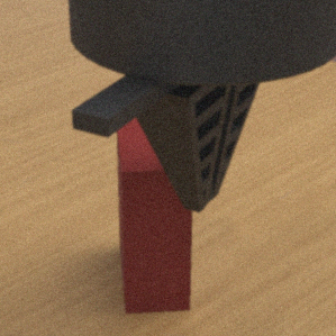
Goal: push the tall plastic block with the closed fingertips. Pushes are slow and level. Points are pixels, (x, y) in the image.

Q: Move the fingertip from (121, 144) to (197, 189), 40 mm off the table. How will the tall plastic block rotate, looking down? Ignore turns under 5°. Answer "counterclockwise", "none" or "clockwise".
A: clockwise
